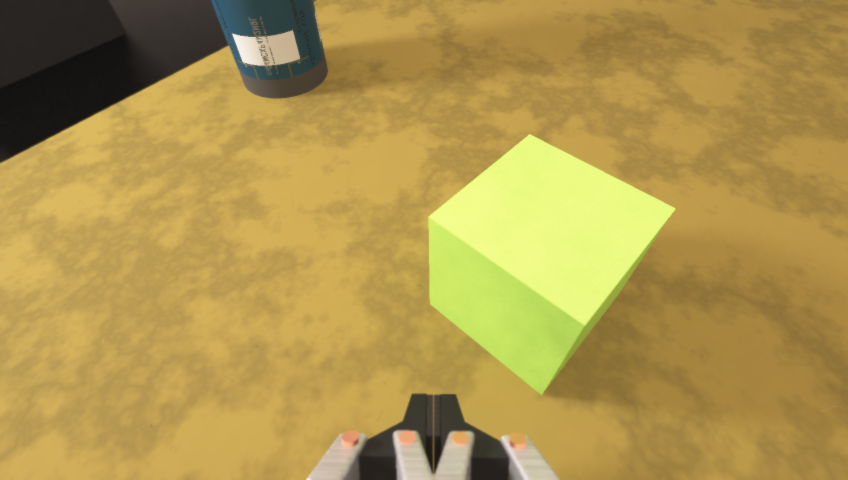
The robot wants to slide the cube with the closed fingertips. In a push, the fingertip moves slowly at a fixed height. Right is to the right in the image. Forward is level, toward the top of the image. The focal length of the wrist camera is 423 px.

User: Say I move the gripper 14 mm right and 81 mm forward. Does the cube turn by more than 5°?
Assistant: Yes

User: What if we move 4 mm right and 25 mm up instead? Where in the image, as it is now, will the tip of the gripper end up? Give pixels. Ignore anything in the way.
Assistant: [447, 385]

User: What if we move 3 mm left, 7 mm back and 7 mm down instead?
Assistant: [425, 440]

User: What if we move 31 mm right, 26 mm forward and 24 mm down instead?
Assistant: [508, 362]

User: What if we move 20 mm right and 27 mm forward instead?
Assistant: [487, 335]

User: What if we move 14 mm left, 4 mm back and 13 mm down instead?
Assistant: [393, 436]
